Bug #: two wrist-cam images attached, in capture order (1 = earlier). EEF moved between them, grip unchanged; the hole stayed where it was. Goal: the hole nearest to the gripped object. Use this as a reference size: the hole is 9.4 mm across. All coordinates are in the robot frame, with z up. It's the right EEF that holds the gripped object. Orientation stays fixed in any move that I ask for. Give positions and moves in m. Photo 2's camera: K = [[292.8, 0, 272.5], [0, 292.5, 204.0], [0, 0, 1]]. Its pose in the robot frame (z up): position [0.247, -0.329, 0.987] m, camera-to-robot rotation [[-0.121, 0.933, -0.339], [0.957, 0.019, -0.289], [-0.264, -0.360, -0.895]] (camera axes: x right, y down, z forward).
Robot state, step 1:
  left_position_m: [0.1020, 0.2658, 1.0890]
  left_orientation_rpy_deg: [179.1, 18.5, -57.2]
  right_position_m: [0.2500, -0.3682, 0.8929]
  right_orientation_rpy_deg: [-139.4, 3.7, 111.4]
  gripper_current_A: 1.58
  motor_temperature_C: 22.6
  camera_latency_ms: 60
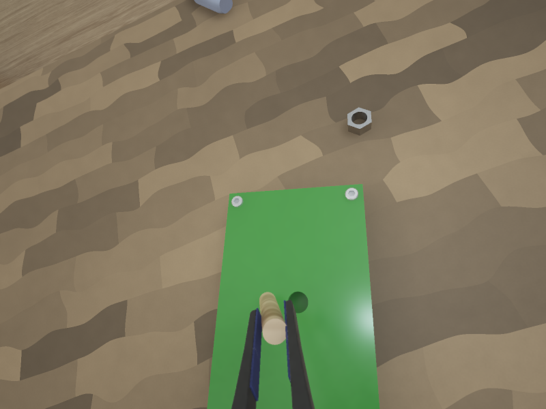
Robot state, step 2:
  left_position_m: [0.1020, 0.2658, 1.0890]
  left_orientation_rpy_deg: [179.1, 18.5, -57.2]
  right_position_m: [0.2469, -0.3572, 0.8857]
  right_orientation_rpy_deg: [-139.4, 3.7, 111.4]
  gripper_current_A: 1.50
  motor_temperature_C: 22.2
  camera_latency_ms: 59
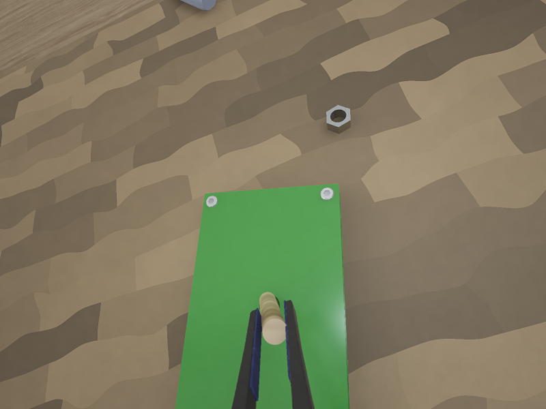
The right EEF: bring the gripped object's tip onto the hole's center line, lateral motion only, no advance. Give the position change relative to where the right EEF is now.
[0.0019, 0.0007, 0.0000]
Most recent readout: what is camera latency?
59 ms
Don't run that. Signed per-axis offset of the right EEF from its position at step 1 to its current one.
[-0.0031, 0.0110, -0.0072]
